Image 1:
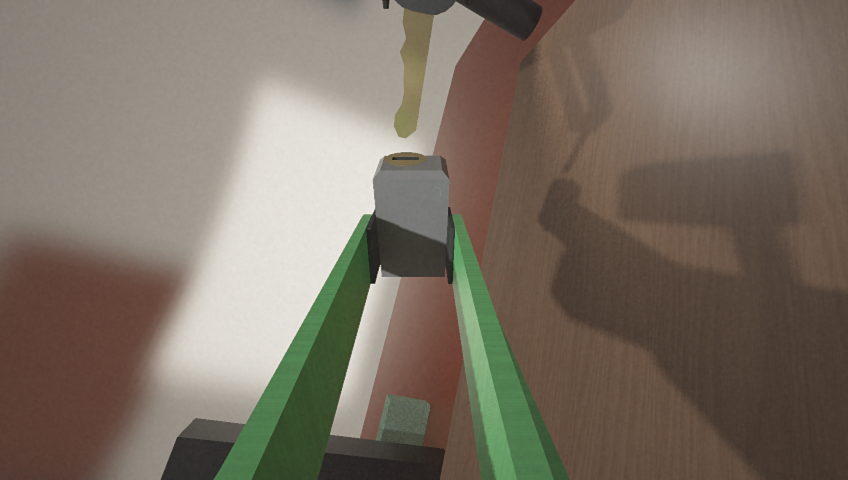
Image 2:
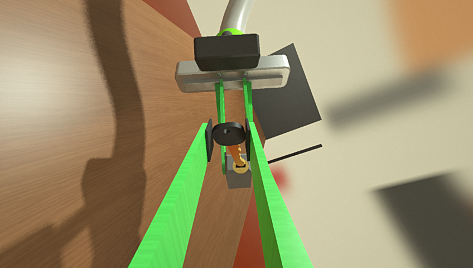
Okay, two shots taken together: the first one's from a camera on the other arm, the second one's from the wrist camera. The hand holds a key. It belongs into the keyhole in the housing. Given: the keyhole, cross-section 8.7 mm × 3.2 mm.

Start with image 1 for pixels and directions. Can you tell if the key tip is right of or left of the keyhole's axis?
left
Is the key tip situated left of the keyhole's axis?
yes
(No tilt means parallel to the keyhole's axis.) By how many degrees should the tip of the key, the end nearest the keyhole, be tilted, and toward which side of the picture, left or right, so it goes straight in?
10° to the right
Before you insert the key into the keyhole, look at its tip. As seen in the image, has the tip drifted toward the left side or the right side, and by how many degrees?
The left side, 10 degrees
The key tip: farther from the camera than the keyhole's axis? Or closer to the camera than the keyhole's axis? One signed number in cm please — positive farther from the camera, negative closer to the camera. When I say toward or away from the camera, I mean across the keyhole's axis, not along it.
0.22
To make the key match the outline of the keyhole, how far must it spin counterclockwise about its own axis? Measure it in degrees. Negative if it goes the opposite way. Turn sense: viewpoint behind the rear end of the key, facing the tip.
2
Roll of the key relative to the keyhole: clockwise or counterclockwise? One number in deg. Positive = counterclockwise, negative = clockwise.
-2
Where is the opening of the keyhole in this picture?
(405, 158)
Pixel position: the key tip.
(402, 136)
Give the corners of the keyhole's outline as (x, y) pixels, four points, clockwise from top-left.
(392, 157), (418, 157), (418, 160), (391, 160)
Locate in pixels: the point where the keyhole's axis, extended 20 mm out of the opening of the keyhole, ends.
(403, 91)
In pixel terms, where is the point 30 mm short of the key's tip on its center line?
(417, 24)
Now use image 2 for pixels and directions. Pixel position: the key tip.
(241, 164)
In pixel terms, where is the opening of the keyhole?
(240, 165)
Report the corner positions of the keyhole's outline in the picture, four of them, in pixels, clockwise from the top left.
(235, 164), (245, 163), (245, 167), (235, 167)
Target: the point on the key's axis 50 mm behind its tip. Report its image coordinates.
(226, 127)
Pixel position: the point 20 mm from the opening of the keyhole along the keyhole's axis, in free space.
(240, 154)
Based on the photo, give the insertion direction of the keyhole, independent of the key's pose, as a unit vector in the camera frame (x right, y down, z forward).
[0.04, 0.60, 0.80]
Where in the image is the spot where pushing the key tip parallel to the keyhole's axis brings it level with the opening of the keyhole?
(241, 168)
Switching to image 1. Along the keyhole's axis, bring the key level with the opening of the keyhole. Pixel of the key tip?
(403, 156)
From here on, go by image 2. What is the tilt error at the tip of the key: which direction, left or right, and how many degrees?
Right, 10°
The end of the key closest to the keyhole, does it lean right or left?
It leans right.
